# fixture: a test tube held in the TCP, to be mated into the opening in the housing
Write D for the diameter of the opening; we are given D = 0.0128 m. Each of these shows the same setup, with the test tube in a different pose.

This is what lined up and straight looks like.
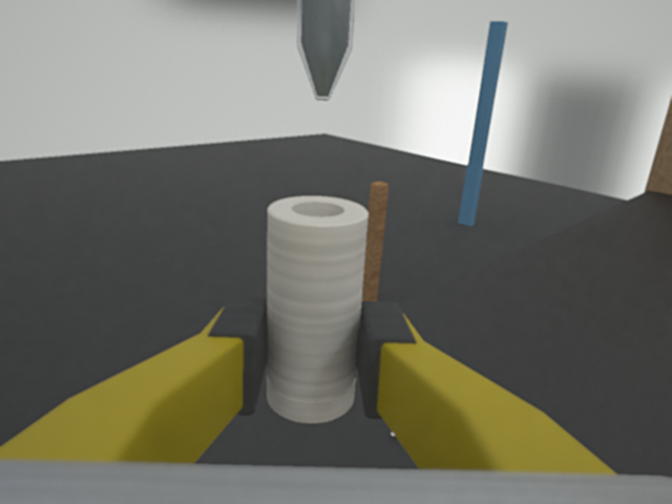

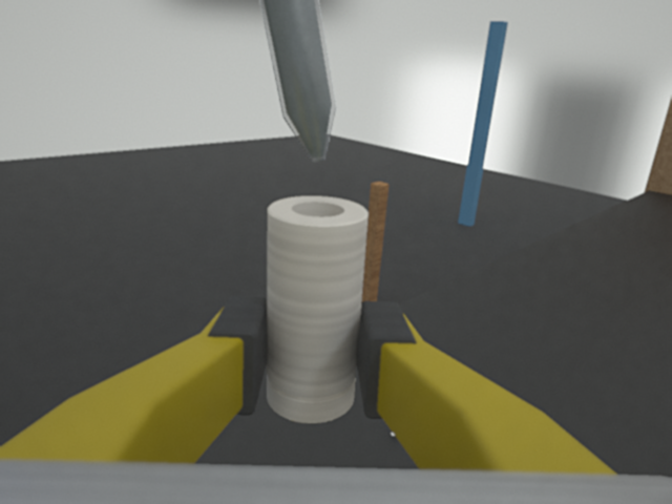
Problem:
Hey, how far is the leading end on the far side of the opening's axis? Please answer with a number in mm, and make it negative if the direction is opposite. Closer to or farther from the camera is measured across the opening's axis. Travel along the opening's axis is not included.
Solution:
-2

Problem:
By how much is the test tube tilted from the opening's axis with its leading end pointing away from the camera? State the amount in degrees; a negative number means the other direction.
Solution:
+1
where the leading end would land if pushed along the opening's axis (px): (316, 211)
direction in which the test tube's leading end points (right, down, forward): [0.17, 0.91, 0.37]

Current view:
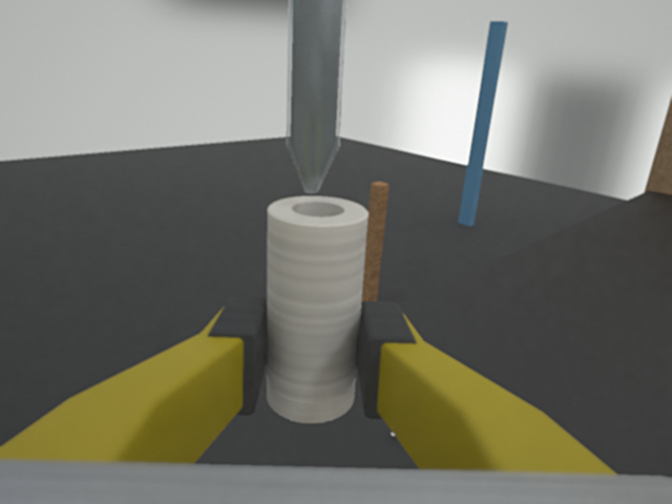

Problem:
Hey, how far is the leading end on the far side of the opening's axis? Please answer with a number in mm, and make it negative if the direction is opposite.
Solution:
-2

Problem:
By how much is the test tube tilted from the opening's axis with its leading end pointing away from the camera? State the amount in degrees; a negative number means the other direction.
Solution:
0
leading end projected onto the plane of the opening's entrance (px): (310, 210)
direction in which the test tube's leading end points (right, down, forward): [-0.05, 0.93, 0.36]

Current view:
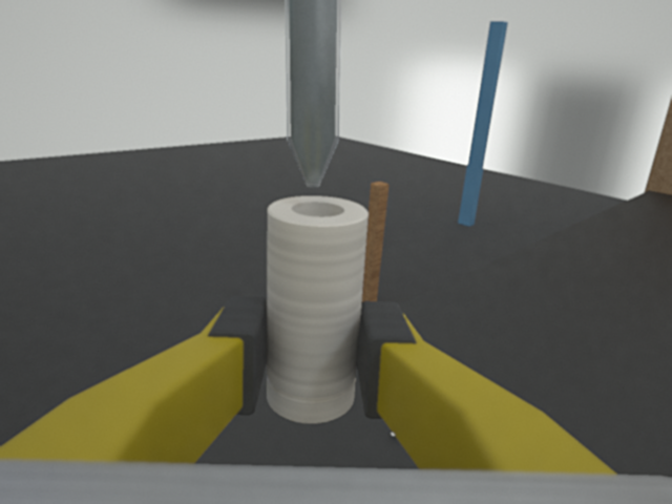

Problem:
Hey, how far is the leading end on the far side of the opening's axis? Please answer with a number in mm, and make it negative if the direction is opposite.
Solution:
+1

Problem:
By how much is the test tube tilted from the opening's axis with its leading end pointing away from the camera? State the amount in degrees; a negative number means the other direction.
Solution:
-2
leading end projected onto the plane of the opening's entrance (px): (312, 207)
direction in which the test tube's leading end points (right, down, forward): [-0.02, 0.95, 0.32]

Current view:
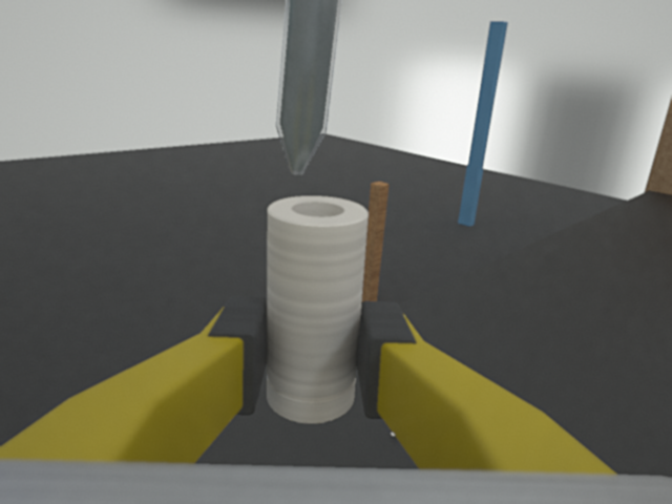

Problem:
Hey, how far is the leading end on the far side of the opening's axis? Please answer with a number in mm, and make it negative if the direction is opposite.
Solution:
+5

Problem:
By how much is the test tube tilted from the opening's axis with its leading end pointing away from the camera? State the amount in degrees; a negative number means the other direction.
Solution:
+2
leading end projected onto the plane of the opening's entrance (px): (295, 202)
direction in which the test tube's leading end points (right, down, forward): [-0.13, 0.91, 0.39]

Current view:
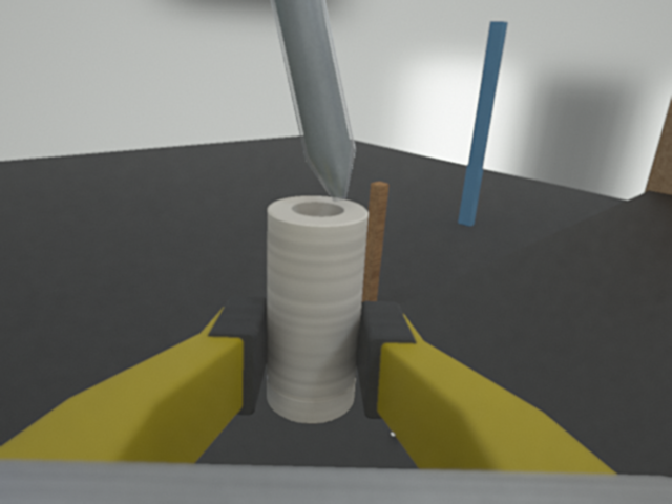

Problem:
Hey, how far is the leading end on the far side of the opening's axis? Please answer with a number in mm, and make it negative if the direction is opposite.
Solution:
-1

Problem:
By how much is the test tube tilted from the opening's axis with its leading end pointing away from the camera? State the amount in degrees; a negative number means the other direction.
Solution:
-14
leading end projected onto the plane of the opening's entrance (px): (339, 211)
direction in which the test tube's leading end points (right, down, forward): [0.21, 0.97, 0.12]

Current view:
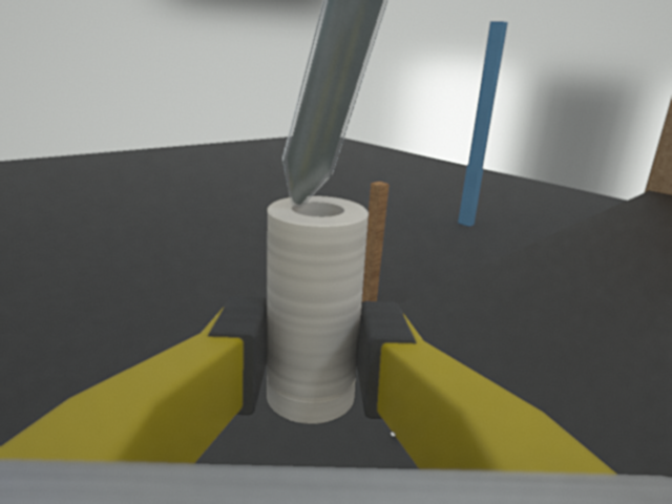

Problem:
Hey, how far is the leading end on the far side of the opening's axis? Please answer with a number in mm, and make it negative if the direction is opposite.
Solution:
+1

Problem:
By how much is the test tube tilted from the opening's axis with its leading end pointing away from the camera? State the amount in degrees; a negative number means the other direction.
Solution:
+14
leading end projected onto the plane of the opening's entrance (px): (296, 207)
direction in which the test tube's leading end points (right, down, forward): [-0.28, 0.79, 0.55]

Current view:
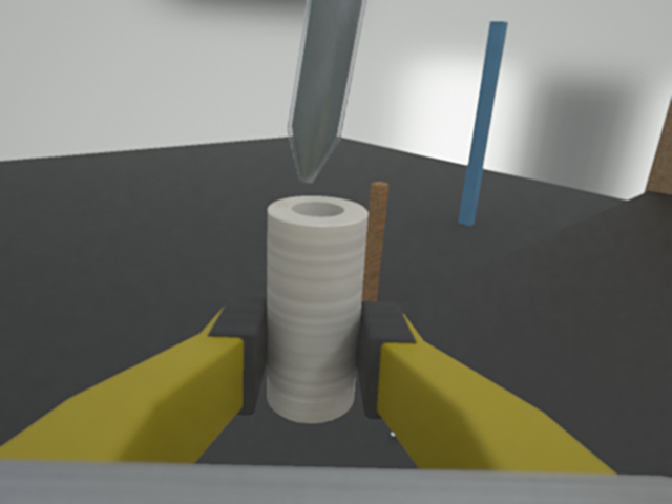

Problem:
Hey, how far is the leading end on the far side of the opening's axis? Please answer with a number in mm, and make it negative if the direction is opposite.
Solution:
-4

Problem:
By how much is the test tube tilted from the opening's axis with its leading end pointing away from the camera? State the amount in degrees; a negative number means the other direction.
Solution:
-1
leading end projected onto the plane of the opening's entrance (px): (304, 212)
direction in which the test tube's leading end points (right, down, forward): [-0.19, 0.92, 0.33]
